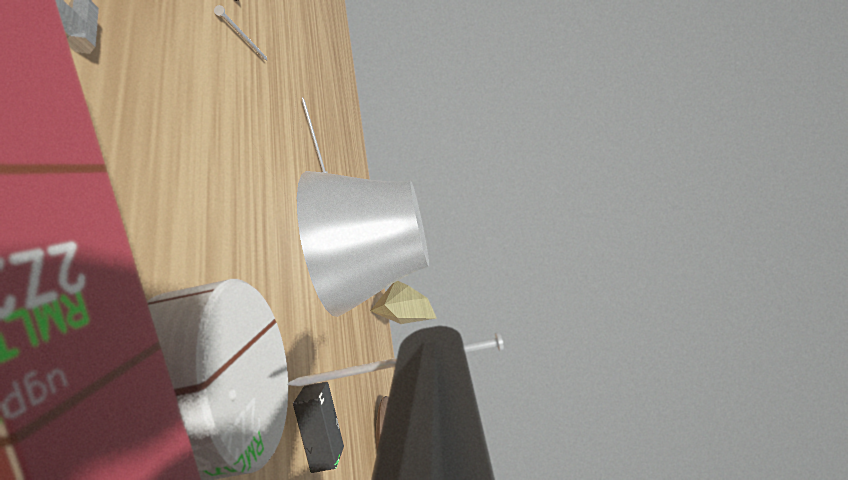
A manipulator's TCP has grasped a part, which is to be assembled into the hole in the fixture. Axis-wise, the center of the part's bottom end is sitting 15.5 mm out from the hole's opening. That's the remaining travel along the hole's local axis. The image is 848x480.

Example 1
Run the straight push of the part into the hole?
No. Tilt the part's rear end 6° nearer to the camera, pivoting on its tip. Then slide it straight in.
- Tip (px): (287, 384)
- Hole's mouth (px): (232, 394)
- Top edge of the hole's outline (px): (232, 387)
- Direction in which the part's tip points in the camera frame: [-0.98, 0.19, -0.03]
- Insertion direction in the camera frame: [-0.98, 0.20, 0.06]
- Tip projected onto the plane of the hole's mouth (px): (232, 394)
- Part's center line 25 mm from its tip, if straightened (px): (376, 367)
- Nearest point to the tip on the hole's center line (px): (287, 384)
